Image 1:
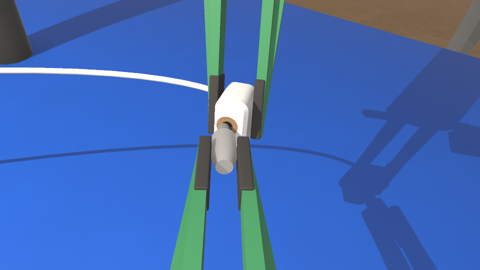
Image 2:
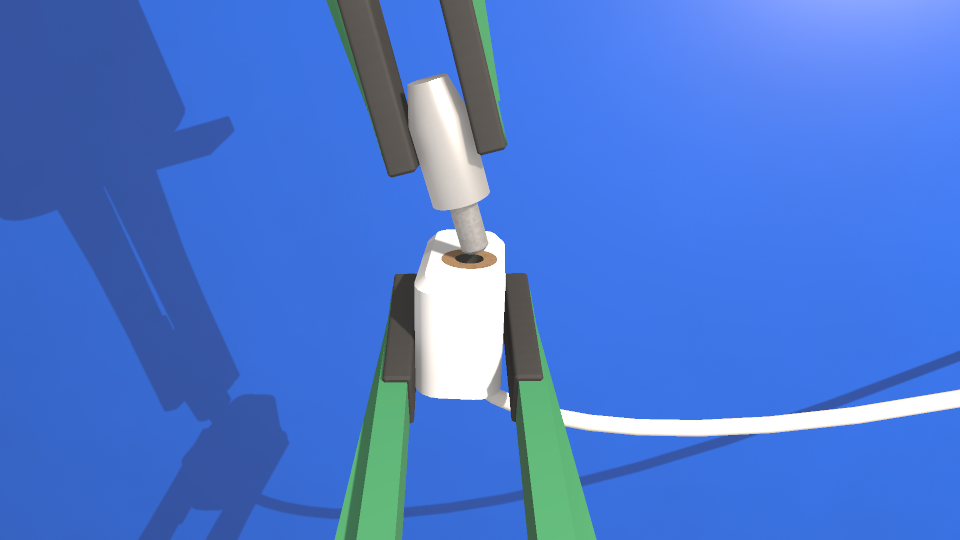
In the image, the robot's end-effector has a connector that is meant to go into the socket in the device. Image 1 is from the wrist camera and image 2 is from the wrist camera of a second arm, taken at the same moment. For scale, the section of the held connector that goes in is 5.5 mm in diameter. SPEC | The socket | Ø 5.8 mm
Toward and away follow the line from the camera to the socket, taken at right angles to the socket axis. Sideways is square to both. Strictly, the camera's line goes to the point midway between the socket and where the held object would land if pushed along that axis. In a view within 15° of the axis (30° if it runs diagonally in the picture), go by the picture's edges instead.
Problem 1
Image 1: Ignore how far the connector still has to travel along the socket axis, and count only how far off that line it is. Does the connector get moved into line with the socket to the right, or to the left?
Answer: right
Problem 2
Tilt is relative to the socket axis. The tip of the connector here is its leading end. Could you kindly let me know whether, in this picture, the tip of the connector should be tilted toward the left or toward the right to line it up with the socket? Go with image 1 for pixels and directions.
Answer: The tip should be tilted toward the right.
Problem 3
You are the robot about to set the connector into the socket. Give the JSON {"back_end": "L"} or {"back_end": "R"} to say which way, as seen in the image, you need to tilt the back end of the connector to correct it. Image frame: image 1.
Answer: {"back_end": "L"}
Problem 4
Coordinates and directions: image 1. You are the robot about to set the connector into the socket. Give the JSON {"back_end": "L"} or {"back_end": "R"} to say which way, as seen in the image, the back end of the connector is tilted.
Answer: {"back_end": "R"}
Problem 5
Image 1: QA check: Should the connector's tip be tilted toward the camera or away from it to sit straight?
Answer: The tip should be tilted 9° toward the camera.
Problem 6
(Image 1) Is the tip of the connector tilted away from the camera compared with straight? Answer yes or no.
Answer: yes
